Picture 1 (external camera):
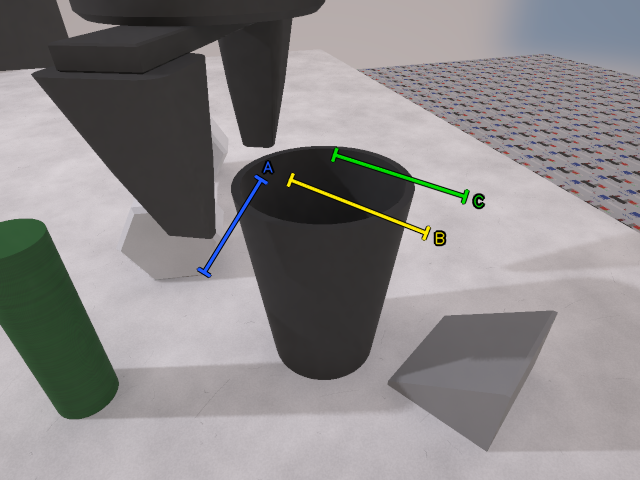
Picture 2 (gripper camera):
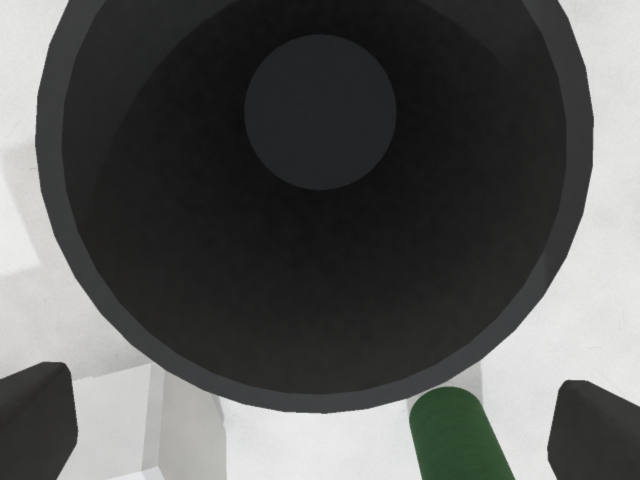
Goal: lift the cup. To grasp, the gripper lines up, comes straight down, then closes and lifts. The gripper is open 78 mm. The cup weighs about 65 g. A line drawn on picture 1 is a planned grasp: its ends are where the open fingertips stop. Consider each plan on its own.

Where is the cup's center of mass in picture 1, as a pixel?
[323, 274]

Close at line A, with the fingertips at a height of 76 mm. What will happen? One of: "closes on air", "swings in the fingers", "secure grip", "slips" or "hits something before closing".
slips

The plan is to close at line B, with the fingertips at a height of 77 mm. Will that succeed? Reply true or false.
true
